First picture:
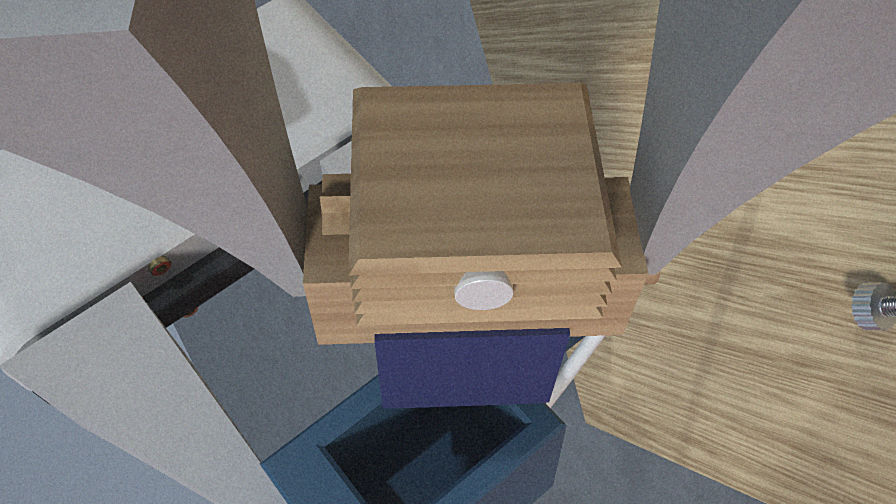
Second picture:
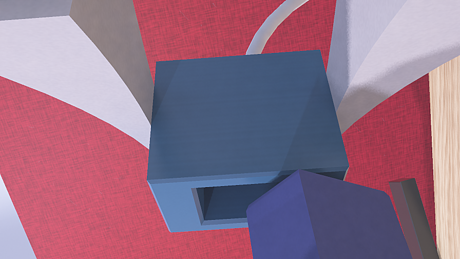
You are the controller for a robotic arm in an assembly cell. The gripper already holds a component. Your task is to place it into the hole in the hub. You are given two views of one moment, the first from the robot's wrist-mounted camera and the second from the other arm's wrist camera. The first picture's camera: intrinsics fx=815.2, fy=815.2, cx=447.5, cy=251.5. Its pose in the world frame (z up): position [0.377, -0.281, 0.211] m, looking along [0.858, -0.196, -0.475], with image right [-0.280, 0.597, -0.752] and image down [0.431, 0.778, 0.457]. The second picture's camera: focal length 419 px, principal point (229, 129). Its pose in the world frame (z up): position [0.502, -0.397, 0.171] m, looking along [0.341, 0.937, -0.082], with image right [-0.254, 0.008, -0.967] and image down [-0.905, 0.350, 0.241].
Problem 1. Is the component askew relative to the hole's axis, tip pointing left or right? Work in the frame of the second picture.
left
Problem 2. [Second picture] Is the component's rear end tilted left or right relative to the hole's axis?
right
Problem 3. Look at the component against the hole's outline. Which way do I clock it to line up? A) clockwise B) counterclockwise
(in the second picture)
B
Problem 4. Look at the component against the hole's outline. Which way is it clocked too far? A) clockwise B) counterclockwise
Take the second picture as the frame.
A
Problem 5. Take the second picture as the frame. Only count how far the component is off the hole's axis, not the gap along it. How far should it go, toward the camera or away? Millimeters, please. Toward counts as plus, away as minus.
-4.1 mm
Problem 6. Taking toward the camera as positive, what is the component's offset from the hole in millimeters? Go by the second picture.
4.1 mm
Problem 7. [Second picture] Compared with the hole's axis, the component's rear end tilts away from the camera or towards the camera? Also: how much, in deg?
2° away
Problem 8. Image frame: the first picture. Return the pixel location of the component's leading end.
(463, 359)
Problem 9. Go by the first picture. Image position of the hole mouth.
(424, 433)
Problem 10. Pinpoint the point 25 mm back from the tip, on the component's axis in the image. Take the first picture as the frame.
(468, 292)
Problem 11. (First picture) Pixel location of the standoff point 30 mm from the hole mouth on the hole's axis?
(410, 366)
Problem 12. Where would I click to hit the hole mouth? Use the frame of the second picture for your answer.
(259, 204)
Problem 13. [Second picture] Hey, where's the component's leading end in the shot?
(317, 198)
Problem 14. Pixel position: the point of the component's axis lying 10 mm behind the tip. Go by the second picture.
(327, 236)
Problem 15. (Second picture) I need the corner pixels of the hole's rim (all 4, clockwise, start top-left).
(195, 189), (323, 181), (314, 216), (204, 223)
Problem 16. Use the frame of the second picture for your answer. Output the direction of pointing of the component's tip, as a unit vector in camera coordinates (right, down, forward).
[-0.12, -0.81, 0.57]
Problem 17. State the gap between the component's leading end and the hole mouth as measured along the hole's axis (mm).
2.2
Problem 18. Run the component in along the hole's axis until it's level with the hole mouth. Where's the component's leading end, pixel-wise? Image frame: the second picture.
(315, 190)
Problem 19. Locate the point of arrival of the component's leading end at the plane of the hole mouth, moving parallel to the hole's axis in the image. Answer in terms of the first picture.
(463, 364)
